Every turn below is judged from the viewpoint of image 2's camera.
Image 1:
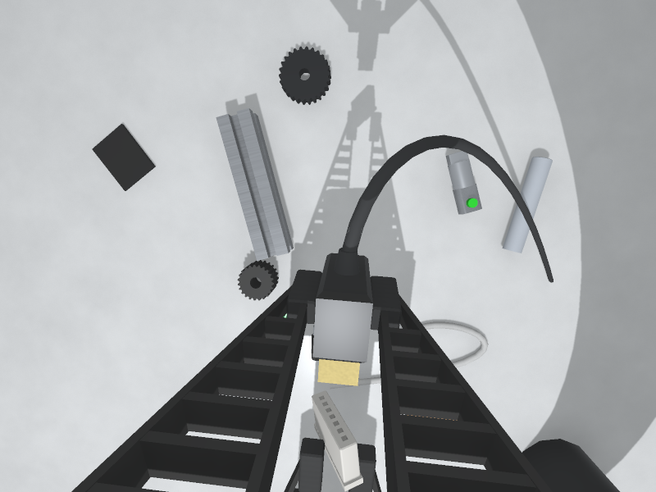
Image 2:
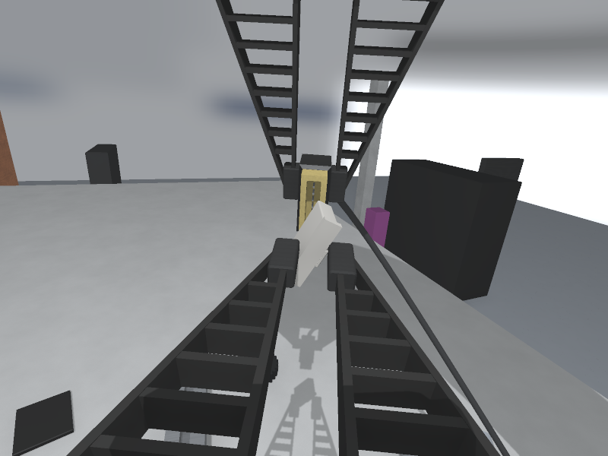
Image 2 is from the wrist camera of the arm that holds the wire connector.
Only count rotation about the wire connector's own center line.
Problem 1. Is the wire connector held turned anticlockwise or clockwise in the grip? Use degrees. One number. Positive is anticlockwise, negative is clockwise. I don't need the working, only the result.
-27
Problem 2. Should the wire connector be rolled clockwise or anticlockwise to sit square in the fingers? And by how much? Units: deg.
27 deg anticlockwise
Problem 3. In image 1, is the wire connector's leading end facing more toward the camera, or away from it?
Toward
